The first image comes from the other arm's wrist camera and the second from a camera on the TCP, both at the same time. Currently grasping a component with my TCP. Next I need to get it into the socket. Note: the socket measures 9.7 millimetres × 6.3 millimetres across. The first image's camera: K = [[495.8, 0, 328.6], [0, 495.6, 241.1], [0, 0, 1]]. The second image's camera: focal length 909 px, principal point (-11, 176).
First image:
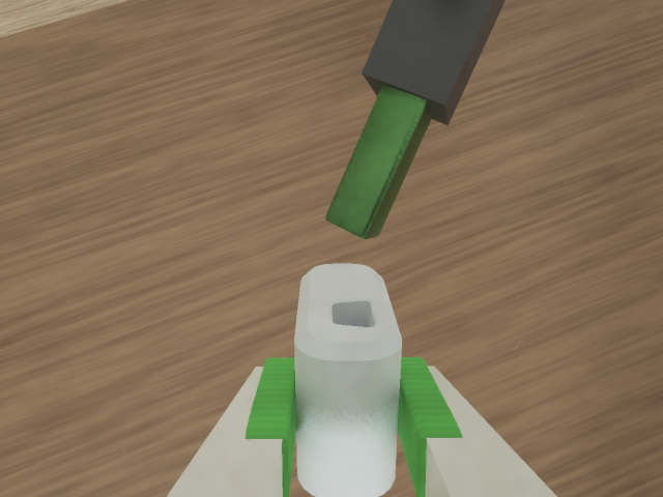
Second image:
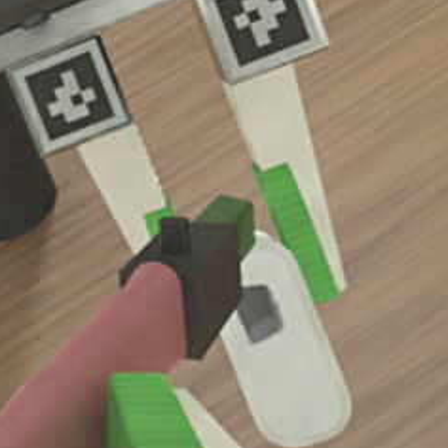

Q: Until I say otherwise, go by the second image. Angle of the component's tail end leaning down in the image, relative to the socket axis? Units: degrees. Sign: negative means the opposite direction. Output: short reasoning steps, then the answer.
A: Leading end at (237, 222)
50 mm back along its center line: (103, 382)
If it were straight, that would be at (277, 255)
The difference has a component of 141.0 px down in the image
At about 10.45 px/mm, that's 141.0 / 10.45 = 13.5 mm
Its tail end leans asin(13.5 / 50) = 16° that way, so its leading end points up in the image
So: 16
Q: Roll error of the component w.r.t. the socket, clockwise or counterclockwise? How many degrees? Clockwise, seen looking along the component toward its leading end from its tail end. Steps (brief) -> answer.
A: Across its leading end, its midline runs from (219, 221) to (255, 223)
Matched to the socket, that would run from (220, 227) to (254, 217)
So it's rolled about 19° clockwise
So: 19 degrees clockwise
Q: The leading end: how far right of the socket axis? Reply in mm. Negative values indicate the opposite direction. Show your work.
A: Leading end at (237, 222), socket at (258, 312)
Gap along the axis ≈ 18.1 mm
Pushed straight in, it lands at (229, 215)
Its miss has a component of 29.6 px left
Scale that way ≈ 6.31 px/mm
Offset = 29.6 / 6.31 = 4.7 mm
So: -4.7
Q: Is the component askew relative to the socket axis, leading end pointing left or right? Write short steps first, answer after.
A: Leading end at (237, 222)
50 mm back along its center line: (103, 382)
If it were straight, that would be at (277, 255)
The difference has a component of 172.8 px left
At about 10.76 px/mm, that's 172.8 / 10.76 = 16.1 mm
Its tail end leans asin(16.1 / 50) = 19° that way, so its leading end points right
So: right
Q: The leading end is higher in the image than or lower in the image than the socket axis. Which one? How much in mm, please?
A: 15.8 mm higher
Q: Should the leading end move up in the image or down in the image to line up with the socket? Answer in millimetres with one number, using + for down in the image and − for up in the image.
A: 15.8
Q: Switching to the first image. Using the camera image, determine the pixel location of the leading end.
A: (351, 228)
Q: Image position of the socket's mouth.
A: (352, 311)
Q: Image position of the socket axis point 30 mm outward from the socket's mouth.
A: (355, 111)
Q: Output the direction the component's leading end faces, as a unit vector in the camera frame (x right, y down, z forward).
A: [-0.40, 0.91, 0.14]
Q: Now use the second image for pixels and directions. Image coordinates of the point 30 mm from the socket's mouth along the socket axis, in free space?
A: (280, 347)
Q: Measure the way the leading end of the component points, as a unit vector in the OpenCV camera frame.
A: [0.49, -0.28, 0.83]
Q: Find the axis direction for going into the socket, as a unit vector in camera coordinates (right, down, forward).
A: [0.19, -0.01, 0.98]
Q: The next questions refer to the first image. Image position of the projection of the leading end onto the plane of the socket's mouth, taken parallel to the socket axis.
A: (349, 369)
